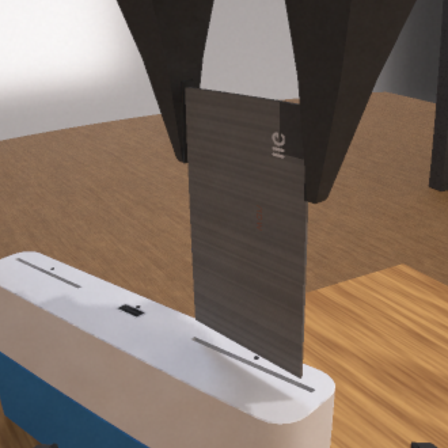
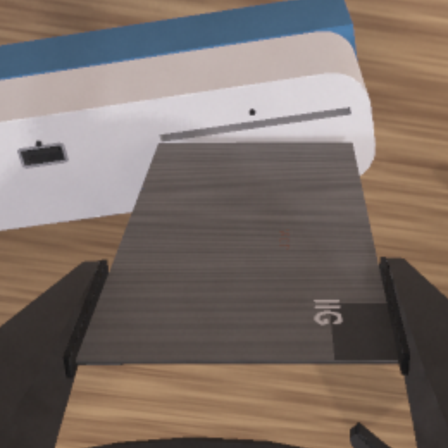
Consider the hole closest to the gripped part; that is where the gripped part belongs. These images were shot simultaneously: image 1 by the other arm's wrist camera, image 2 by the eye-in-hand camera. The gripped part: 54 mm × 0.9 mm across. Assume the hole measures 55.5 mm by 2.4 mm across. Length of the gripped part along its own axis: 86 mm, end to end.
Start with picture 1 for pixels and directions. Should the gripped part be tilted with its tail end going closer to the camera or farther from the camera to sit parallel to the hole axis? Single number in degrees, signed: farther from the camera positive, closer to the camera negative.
0

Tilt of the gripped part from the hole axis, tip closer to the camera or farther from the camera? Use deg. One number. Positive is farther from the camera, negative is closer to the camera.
0

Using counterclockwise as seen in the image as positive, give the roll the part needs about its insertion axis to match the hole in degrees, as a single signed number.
8

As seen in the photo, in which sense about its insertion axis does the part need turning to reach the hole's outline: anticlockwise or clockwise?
anticlockwise

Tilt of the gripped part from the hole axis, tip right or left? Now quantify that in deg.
0°

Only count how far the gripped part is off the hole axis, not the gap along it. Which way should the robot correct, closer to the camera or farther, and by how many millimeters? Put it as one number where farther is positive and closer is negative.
+2 mm

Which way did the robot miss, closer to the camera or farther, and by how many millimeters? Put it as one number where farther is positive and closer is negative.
-2 mm
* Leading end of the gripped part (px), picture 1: [244, 347]
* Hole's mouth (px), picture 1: [249, 363]
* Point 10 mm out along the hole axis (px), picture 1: [249, 338]
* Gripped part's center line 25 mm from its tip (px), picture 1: [243, 281]
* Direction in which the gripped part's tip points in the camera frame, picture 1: [0.00, 0.87, 0.48]
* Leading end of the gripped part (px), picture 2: [255, 143]
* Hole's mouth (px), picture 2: [254, 124]
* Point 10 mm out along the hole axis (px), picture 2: [253, 139]
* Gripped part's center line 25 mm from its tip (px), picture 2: [251, 186]
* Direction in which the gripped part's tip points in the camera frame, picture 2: [0.01, -0.40, 0.92]
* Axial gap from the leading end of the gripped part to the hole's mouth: 0.8 cm
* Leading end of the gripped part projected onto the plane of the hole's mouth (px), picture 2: [256, 132]
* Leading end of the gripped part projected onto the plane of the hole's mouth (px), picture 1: [244, 365]
